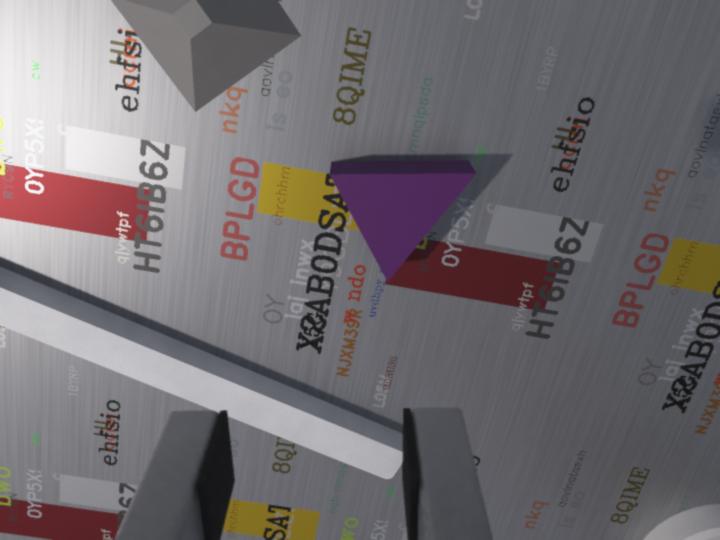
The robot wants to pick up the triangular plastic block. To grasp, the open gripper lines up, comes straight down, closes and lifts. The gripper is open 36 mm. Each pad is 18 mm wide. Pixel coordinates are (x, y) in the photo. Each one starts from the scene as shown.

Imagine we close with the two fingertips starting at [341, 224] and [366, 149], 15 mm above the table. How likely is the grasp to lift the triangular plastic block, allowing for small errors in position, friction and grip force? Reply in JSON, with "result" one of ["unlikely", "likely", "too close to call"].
{"result": "too close to call"}

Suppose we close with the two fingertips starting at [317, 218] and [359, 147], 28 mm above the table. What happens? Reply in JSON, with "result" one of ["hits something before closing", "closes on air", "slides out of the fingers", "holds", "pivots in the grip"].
{"result": "closes on air"}
